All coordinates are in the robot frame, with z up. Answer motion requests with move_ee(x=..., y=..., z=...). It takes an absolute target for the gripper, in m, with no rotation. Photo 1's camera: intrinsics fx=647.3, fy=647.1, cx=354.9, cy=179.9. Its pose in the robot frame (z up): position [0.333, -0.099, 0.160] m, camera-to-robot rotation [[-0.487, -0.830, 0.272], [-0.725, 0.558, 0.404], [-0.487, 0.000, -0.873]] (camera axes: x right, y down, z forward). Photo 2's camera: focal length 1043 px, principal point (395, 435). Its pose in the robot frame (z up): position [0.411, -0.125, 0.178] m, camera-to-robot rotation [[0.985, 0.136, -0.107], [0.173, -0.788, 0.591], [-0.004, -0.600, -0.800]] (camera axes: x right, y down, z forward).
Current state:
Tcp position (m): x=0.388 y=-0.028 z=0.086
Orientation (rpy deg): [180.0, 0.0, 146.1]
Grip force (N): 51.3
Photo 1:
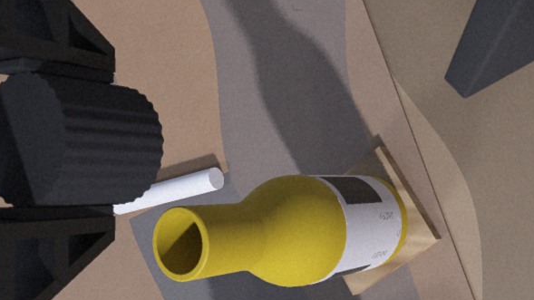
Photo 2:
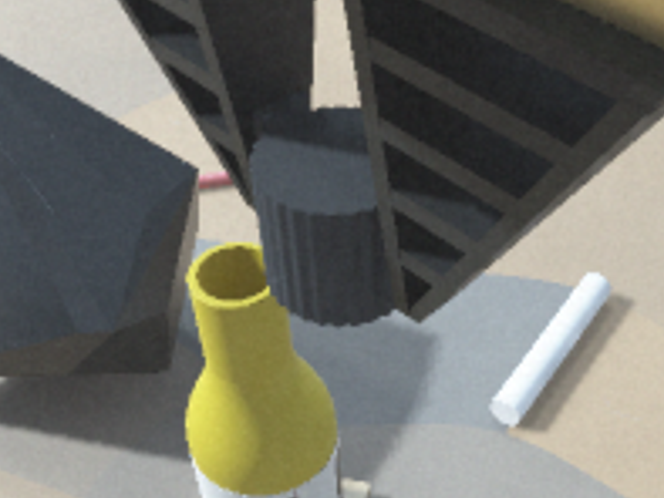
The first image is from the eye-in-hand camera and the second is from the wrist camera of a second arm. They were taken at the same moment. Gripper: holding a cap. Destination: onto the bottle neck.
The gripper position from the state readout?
x=0.388 y=-0.028 z=0.086
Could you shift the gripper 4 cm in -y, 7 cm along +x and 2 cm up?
move_ee(x=0.458, y=-0.068, z=0.106)
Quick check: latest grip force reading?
51.3 N
